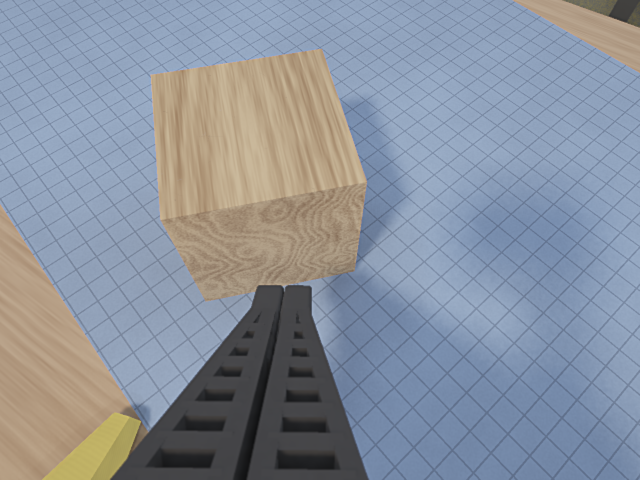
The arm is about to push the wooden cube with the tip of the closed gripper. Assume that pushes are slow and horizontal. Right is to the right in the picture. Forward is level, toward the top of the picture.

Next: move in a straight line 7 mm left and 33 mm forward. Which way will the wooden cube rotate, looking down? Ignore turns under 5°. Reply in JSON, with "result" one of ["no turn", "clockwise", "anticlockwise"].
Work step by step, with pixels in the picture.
The push goes from [284, 302] to [263, 197].
In the picture, it goes mostly up.
The center of mass is at [261, 181]. Projected to the push's height, it's at [254, 145].
The push's line passes through the center of mass.
Pushing up, through the center of mass, slides it with almost no turn.
Answer: {"result": "no turn"}
